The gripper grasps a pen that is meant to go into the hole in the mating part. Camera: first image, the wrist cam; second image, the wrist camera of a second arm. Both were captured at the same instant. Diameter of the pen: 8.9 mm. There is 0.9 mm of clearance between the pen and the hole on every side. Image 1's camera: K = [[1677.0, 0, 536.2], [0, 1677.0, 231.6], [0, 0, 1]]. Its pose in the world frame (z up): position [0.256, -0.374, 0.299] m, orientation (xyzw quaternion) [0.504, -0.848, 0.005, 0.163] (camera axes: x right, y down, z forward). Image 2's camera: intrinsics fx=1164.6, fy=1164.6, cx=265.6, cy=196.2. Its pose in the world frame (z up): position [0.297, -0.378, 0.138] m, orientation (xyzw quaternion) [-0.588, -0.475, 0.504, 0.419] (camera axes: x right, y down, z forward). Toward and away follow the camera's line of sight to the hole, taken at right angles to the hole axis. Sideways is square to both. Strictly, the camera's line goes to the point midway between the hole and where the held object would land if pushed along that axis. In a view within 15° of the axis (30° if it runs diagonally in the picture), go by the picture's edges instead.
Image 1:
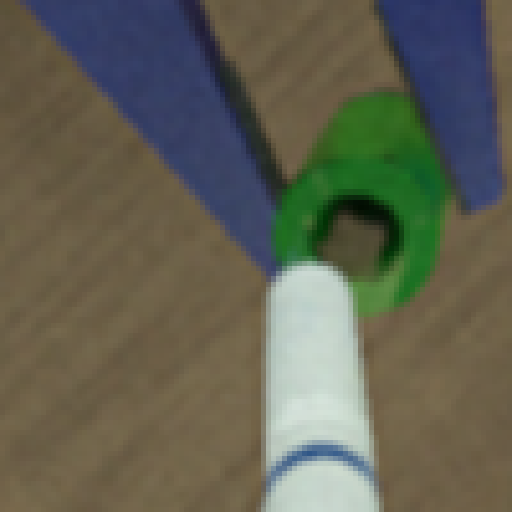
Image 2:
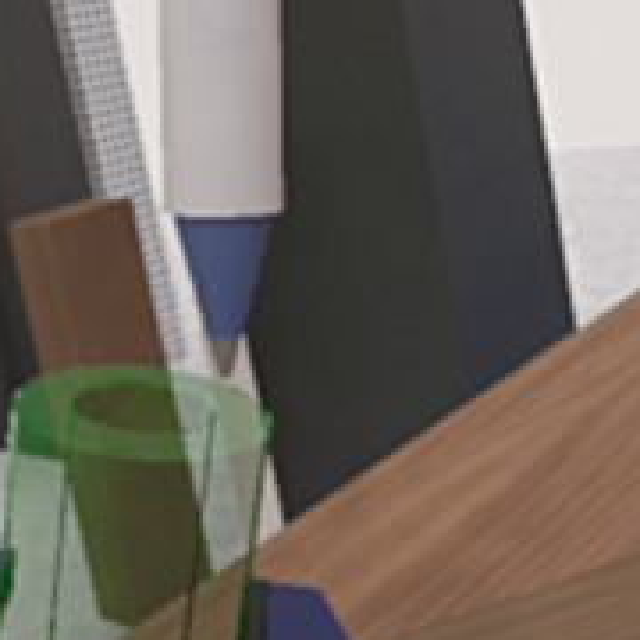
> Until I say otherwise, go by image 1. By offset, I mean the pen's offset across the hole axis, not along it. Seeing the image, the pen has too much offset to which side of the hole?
The left

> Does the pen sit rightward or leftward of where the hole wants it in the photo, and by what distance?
Leftward, 3.7 mm

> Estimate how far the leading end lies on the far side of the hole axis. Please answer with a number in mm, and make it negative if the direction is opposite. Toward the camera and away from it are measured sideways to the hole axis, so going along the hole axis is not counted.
4.5

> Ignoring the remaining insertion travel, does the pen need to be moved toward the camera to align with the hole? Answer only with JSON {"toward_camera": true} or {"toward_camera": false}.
{"toward_camera": true}

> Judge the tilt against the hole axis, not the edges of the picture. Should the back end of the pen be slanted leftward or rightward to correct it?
It should be slanted leftward.
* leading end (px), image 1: (308, 267)
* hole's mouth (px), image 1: (356, 238)
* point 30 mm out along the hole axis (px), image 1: (321, 325)
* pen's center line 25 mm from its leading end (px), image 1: (312, 346)
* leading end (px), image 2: (225, 377)
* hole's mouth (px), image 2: (144, 404)
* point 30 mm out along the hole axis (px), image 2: (187, 1)
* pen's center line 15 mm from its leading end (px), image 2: (221, 177)
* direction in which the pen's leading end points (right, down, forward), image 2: [0.01, 1.00, 0.08]
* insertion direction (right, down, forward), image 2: [-0.12, 0.98, 0.16]
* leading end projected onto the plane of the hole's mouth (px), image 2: (220, 412)
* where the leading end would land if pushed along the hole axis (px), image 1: (311, 260)

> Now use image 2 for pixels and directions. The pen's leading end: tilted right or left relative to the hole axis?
right

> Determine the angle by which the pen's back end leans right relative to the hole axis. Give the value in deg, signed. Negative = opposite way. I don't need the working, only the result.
-7

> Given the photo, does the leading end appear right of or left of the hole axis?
right

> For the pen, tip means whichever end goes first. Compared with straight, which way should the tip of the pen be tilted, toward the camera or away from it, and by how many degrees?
Away from the camera, 5°

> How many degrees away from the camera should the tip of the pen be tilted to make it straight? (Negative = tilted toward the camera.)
5°
